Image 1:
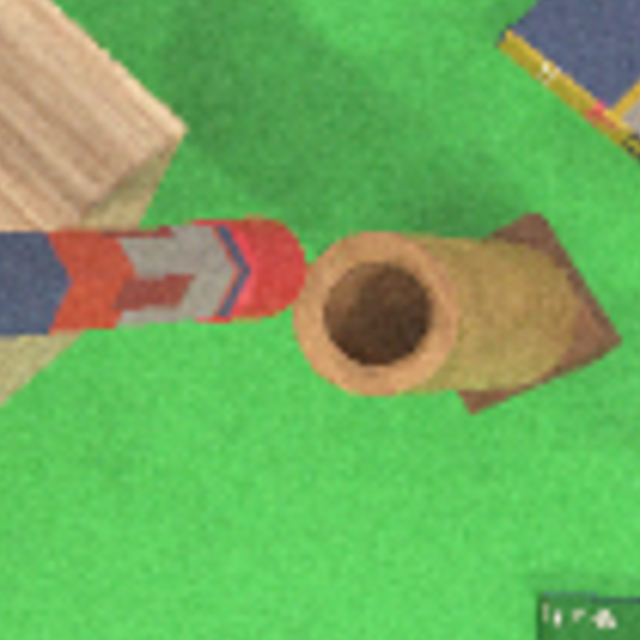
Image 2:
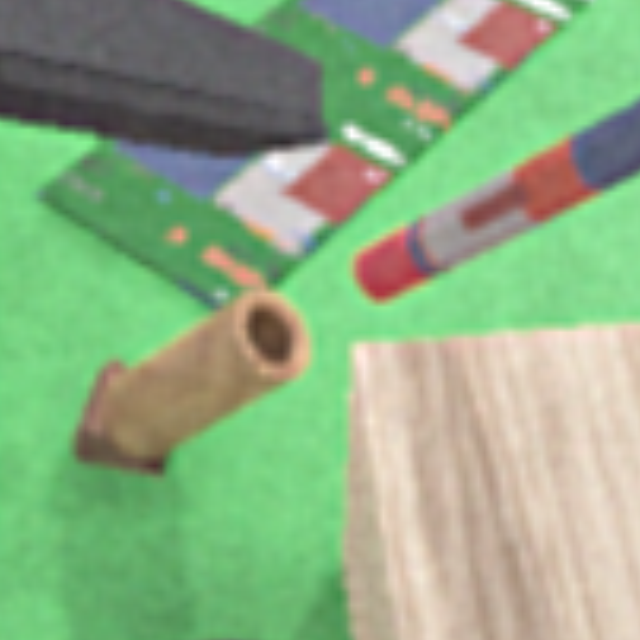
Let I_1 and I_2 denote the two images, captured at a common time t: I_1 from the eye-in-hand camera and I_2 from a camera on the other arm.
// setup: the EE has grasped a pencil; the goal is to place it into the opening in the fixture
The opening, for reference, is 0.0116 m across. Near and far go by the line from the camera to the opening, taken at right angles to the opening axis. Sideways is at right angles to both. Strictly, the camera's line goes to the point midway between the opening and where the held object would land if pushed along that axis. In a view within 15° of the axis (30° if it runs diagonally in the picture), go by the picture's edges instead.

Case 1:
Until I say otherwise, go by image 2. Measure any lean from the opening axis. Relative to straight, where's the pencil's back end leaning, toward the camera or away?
It's leaning away from the camera.
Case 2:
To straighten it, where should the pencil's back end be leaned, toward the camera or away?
It should be leaned toward the camera.
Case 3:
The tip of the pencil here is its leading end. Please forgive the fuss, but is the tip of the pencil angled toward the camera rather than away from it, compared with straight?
Yes
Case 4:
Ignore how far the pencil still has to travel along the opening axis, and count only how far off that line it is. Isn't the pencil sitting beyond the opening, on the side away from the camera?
No
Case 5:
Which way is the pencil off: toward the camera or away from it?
Toward the camera, 4.4 mm.
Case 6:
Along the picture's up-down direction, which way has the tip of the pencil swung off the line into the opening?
Upward
